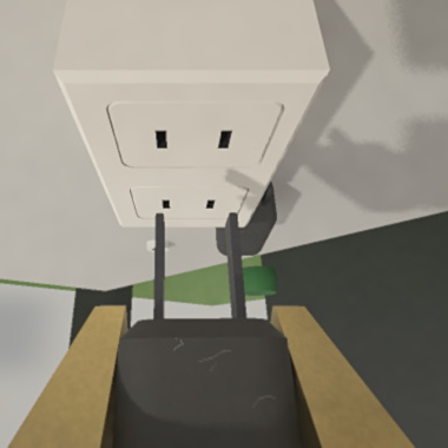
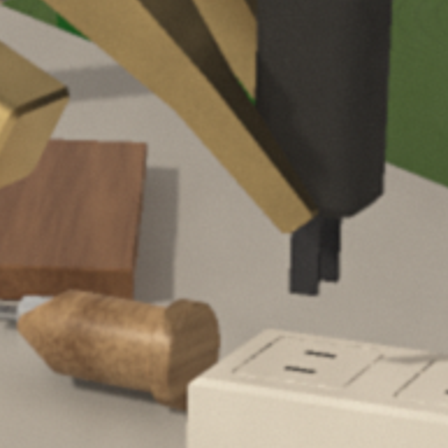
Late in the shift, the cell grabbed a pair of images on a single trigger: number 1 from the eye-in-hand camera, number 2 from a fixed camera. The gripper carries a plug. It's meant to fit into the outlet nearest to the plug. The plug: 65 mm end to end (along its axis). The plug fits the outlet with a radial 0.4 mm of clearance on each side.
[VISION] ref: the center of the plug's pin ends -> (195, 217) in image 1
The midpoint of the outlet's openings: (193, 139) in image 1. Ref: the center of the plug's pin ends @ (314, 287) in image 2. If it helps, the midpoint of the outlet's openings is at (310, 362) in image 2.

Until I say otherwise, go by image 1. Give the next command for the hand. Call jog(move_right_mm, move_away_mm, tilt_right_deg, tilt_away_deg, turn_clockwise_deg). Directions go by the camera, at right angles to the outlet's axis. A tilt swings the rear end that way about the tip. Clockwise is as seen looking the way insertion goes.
jog(-0.1, -0.1, -1, 0, 0)
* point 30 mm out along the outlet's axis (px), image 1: (196, 297)
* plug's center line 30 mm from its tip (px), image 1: (202, 417)
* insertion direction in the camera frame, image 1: [0.00, -0.89, 0.46]
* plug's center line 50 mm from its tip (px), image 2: (323, 52)
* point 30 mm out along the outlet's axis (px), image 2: (316, 225)
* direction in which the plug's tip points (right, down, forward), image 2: [-0.04, 0.95, 0.31]
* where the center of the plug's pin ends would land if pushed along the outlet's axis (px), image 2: (310, 361)
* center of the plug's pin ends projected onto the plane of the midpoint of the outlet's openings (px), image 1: (193, 139)
